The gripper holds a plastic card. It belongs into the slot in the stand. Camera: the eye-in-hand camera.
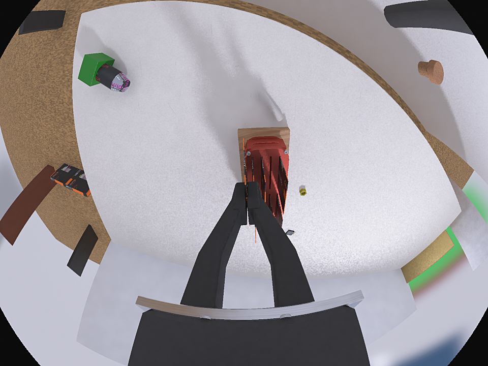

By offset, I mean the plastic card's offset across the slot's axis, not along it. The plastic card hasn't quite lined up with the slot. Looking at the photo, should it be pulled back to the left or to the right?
It should be pulled back to the right.
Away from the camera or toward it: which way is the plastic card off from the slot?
toward
